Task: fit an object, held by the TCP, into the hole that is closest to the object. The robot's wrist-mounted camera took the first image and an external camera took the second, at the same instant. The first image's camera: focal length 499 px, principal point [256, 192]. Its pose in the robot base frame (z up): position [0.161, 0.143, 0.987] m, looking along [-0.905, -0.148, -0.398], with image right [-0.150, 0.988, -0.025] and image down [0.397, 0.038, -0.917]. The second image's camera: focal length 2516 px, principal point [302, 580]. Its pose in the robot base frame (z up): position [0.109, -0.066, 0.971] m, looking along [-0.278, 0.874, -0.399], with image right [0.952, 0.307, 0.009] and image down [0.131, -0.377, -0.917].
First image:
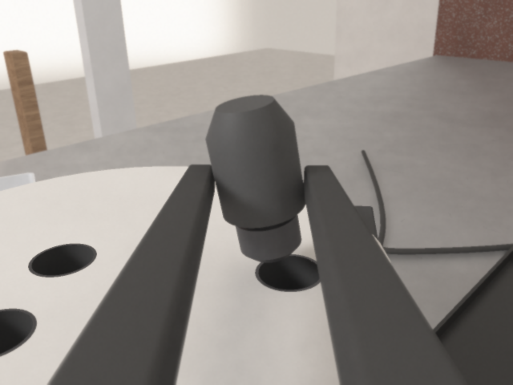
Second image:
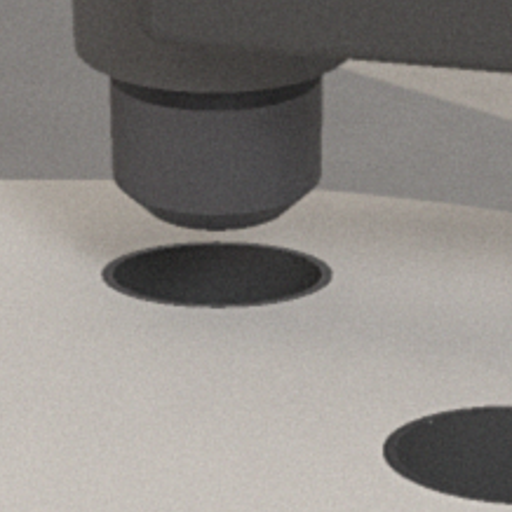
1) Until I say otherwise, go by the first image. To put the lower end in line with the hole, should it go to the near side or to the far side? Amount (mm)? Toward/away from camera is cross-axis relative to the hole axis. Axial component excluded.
1.2 mm to the far side

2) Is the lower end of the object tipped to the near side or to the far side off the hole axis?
Far side

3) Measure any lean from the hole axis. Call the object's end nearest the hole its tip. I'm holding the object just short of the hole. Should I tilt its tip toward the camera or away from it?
Toward the camera.

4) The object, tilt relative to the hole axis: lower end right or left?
Right

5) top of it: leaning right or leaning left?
left

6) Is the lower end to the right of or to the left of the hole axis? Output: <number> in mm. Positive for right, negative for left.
-4.9

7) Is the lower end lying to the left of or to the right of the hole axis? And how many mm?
4.9 mm left
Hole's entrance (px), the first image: [289, 271]
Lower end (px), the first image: [272, 250]
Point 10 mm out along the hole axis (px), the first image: [289, 241]
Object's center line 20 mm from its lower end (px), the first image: [260, 186]
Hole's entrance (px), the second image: [217, 273]
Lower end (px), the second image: [217, 201]
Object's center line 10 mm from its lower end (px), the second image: [216, 88]
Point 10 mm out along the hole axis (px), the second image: [216, 160]
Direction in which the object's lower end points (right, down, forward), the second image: [-0.01, 0.85, 0.53]
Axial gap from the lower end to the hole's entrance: 7.8 mm
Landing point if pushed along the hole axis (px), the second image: [218, 290]
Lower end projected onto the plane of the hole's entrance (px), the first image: [272, 274]
